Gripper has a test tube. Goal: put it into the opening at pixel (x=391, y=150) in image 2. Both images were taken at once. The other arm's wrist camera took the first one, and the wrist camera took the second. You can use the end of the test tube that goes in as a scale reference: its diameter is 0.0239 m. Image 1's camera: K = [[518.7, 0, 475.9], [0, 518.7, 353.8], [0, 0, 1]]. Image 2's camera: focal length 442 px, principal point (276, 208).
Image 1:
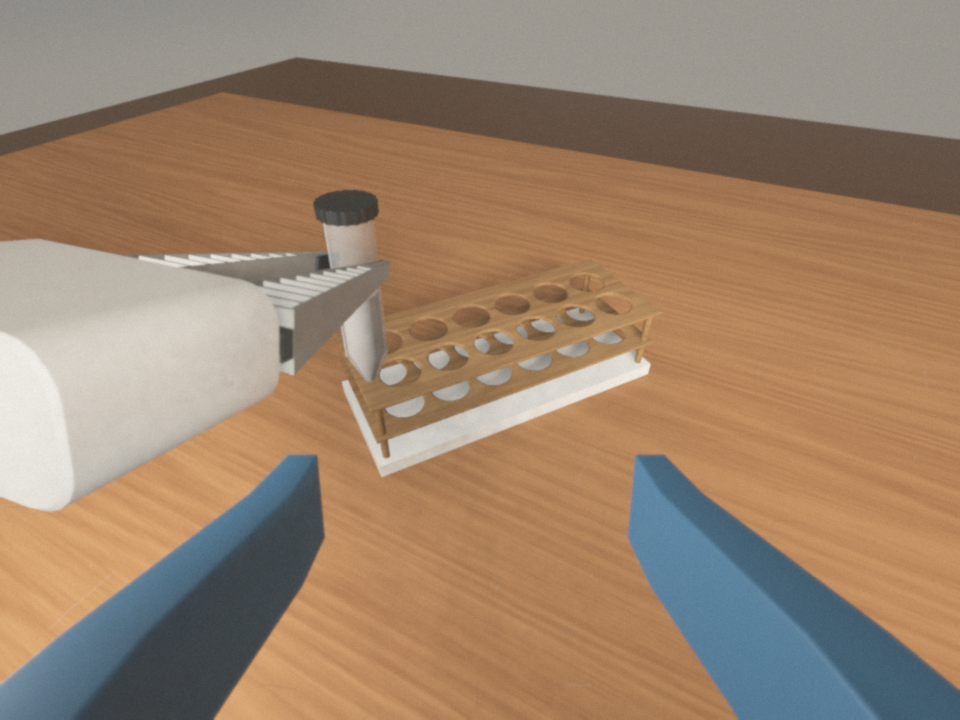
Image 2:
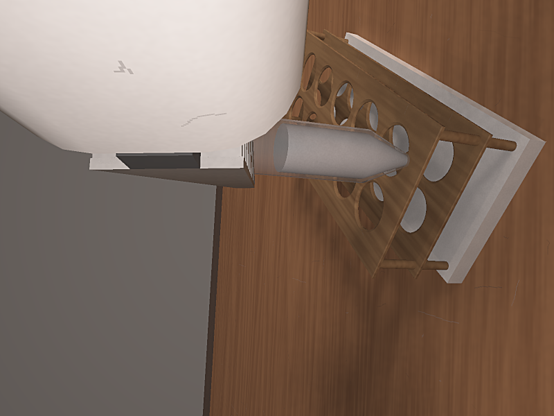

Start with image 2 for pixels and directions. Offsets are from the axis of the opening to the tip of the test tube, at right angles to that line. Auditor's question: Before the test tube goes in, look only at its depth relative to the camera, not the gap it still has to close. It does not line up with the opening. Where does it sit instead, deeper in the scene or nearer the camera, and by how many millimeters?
Nearer the camera, 20 mm

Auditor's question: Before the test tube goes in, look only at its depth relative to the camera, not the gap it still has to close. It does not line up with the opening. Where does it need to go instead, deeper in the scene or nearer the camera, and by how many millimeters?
Deeper in the scene, 20 mm

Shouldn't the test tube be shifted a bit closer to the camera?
No

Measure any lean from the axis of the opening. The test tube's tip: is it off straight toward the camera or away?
Toward, by 3°.

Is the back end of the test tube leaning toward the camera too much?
No

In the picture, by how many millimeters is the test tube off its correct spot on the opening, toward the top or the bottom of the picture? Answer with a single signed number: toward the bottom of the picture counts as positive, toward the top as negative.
+4 mm

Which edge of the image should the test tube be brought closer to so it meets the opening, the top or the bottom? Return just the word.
top

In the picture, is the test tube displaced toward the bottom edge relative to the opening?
Yes
